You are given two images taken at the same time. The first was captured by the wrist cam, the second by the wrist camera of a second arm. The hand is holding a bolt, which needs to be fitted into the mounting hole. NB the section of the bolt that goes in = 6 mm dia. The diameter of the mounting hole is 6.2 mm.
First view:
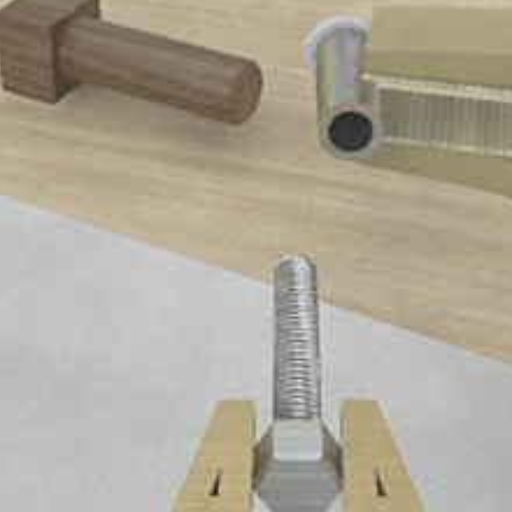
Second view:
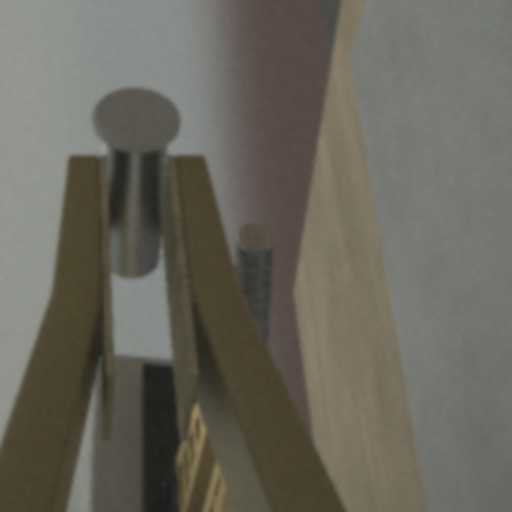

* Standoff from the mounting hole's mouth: 3.0 mm
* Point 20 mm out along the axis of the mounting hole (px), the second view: [126, 341]
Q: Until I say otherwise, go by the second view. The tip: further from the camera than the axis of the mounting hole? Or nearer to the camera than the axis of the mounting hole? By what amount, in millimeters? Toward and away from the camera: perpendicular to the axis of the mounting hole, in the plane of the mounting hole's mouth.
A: Further, 9.9 mm
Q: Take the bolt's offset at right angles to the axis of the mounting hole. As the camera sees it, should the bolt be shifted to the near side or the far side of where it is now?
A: the near side
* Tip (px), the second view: [254, 236]
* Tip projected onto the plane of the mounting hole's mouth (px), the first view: [295, 259]
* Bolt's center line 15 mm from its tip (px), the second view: [252, 301]
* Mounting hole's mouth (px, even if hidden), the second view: [130, 254]
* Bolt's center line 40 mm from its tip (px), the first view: [298, 487]
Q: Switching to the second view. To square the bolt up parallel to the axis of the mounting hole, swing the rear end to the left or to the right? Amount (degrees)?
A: Left, 4°
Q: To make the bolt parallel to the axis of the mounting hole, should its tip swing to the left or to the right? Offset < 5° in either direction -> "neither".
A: neither
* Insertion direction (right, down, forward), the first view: [0.00, -0.33, 0.94]
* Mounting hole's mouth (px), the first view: [350, 131]
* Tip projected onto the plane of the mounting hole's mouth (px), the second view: [256, 222]
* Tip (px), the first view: [295, 271]
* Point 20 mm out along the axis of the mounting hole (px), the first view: [356, 207]
